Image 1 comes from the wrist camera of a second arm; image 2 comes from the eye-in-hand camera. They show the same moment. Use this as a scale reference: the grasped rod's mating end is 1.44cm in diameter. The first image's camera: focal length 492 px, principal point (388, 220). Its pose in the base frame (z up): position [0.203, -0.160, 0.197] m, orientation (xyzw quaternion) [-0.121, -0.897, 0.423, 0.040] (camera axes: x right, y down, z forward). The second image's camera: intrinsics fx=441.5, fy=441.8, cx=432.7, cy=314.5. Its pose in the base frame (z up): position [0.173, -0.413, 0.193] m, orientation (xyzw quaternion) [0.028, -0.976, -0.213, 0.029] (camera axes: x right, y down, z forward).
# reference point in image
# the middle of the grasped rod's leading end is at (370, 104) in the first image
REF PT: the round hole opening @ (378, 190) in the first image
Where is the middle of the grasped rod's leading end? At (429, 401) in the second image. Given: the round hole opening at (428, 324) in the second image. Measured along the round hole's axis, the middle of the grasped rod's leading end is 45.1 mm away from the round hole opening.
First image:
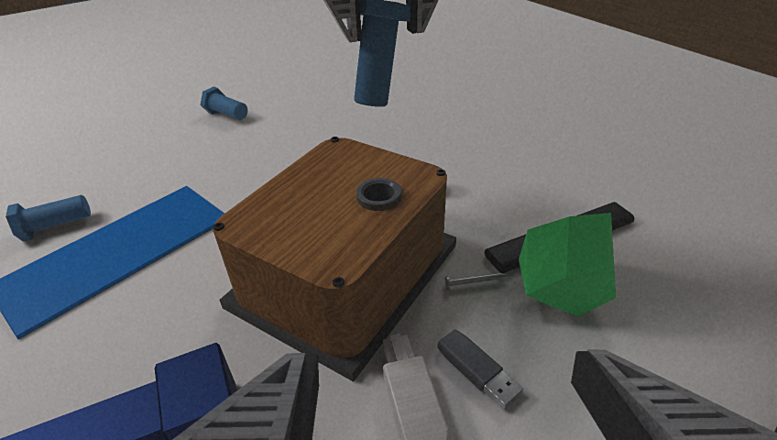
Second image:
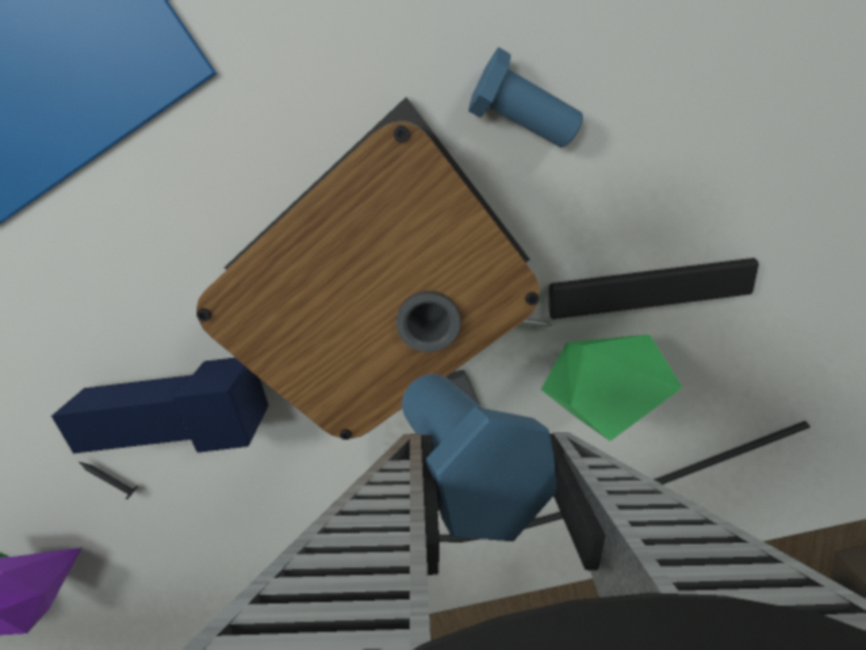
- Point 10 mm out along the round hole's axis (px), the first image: (378, 173)
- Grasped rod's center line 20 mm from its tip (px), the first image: (376, 54)
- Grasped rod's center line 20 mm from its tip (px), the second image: (458, 433)
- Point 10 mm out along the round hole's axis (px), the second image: (429, 338)
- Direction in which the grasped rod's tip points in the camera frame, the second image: [-0.30, -0.15, 0.94]
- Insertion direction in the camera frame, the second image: [-0.05, -0.42, 0.91]
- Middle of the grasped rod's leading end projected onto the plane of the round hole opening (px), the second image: (424, 322)
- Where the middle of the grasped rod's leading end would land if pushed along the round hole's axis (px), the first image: (375, 190)
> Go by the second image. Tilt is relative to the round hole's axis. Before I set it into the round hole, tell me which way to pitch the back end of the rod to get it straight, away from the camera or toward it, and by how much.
Away from the camera by 15°
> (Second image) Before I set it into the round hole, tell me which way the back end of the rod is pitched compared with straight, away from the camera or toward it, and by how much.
Toward the camera by 15°
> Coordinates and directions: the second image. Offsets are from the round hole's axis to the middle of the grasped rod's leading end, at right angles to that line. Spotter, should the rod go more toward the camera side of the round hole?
No
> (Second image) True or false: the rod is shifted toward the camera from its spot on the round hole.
True
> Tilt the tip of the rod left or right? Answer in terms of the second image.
Right
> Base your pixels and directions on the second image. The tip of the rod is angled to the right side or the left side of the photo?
It is angled to the left side.
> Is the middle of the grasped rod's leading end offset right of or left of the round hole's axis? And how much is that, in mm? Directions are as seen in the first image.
2 mm left
